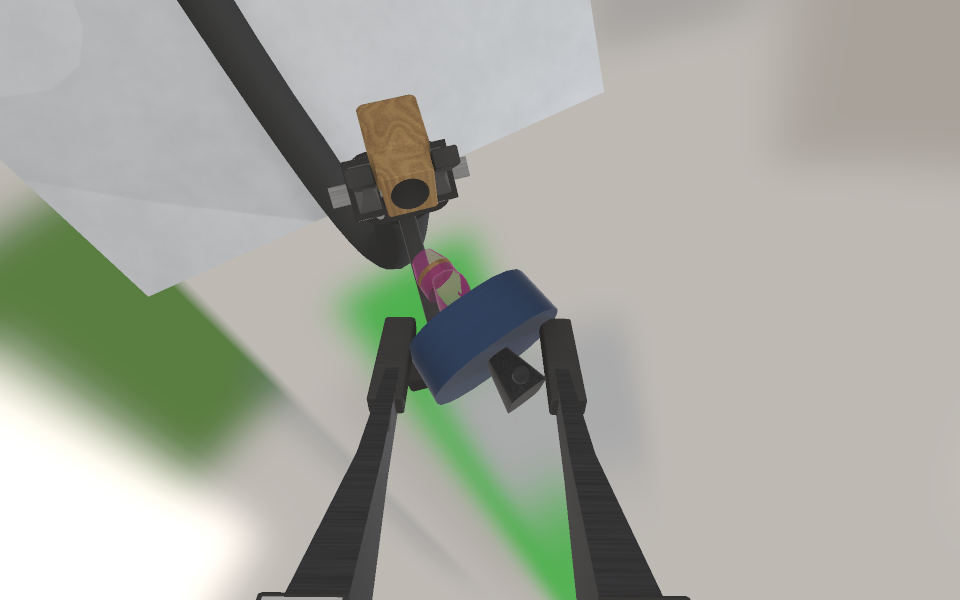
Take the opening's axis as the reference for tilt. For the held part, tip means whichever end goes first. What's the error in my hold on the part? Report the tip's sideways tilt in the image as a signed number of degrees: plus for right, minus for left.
-19°
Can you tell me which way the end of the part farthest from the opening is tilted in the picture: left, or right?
Right
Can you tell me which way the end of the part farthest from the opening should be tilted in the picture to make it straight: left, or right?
Left
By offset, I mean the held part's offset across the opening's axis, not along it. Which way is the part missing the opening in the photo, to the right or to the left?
It's missing it to the left.
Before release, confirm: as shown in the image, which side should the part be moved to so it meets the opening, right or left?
Right
